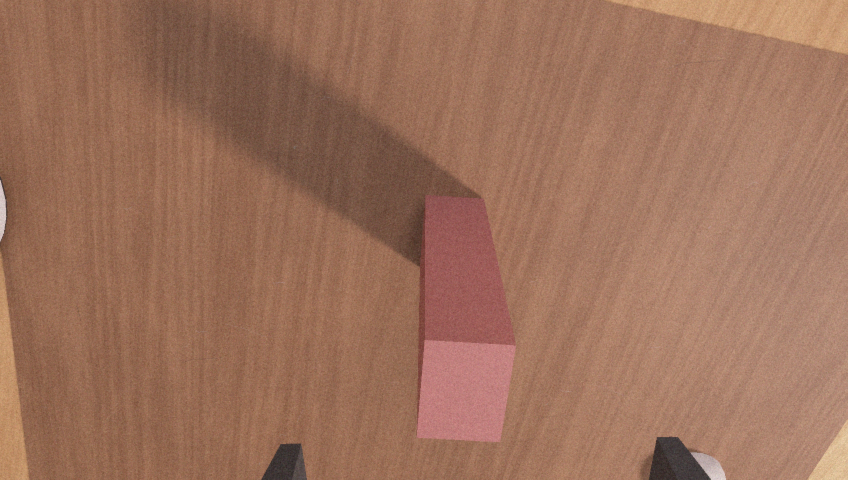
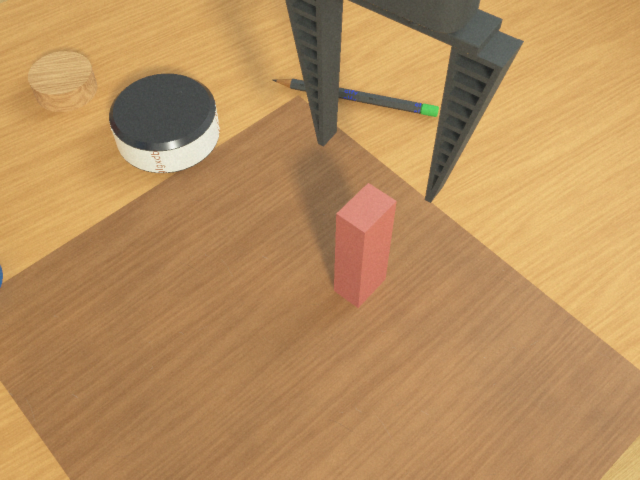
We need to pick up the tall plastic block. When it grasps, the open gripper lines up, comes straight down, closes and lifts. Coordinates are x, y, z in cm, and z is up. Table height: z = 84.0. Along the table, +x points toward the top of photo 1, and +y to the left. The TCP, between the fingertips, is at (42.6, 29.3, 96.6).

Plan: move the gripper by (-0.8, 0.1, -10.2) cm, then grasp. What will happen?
It's held firmly, and lifts cleanly.
